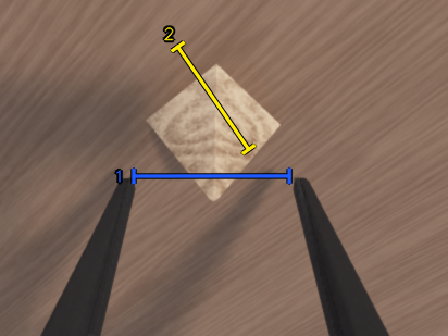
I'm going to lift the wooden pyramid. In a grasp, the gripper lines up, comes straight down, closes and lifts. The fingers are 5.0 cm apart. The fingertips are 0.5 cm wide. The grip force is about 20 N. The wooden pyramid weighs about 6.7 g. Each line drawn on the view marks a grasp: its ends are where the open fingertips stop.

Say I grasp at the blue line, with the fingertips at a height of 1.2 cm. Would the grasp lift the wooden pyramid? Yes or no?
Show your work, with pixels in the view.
Open fingertips: (133, 176) and (289, 175)
Way in: clear.
The fingers overlap it by 0.7 cm from their tips.
They meet a corner or a slope.
That's too steep for friction to hold.
Answer: No
